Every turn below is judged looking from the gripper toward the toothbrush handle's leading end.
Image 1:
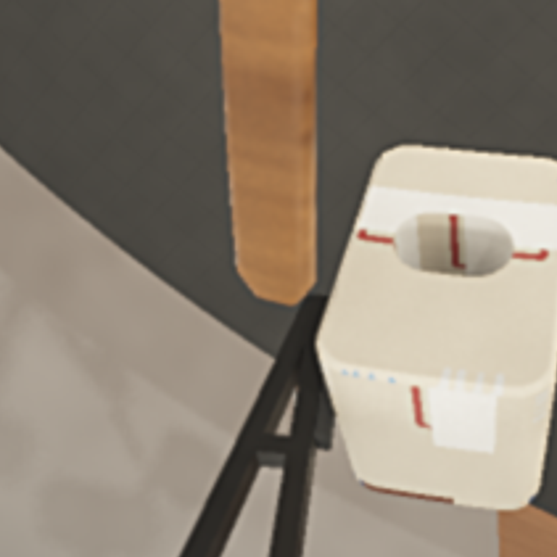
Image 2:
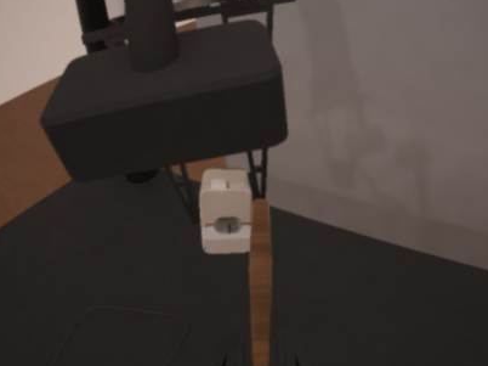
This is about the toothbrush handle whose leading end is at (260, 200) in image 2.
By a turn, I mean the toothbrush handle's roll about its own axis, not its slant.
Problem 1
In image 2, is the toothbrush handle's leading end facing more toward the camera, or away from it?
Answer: away
